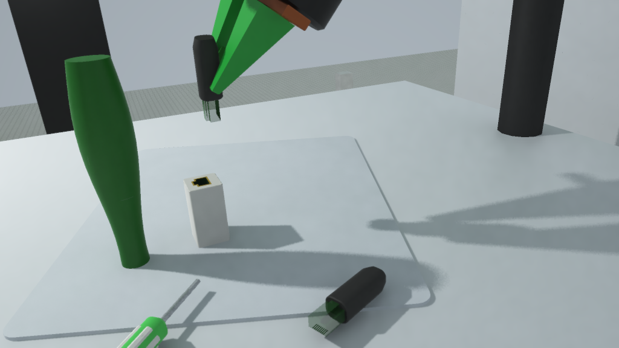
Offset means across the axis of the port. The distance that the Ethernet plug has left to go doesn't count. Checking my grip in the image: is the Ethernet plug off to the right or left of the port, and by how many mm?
Right, 13.0 mm

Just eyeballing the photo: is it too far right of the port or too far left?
It's too far right.

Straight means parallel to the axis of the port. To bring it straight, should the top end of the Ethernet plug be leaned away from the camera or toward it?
Lean it 8 degrees away from the camera.

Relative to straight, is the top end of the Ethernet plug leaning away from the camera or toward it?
It leans 8 degrees toward the camera.

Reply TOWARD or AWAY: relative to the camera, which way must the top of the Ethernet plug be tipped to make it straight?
AWAY

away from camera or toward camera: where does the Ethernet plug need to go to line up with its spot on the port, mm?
toward camera, 10.8 mm

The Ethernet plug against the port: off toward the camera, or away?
away
